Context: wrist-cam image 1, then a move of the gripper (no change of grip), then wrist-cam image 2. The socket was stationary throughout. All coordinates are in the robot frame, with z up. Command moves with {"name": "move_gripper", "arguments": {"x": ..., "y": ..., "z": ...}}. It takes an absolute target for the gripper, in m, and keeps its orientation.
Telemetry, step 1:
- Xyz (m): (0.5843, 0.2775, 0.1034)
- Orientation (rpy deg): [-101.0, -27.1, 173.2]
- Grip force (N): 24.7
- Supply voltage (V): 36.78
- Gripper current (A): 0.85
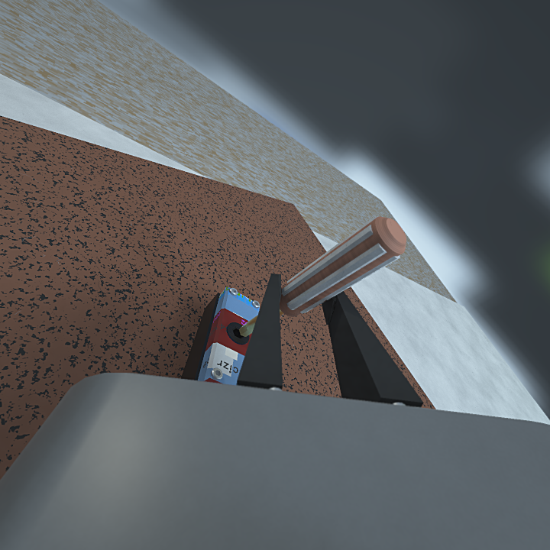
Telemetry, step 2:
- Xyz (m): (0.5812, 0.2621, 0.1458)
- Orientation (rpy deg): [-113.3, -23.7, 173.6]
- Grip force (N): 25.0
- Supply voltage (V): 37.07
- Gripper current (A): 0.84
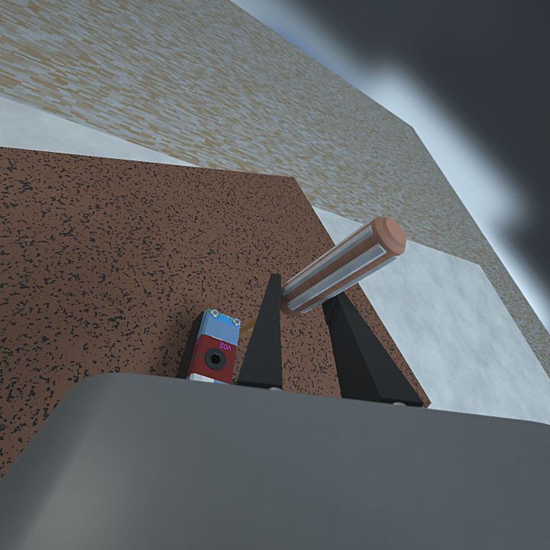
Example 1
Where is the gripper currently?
(0.5812, 0.2621, 0.1458)
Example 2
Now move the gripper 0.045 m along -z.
{"name": "move_gripper", "arguments": {"x": 0.5812, "y": 0.2621, "z": 0.1008}}
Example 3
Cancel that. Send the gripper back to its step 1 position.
{"name": "move_gripper", "arguments": {"x": 0.5843, "y": 0.2775, "z": 0.1034}}
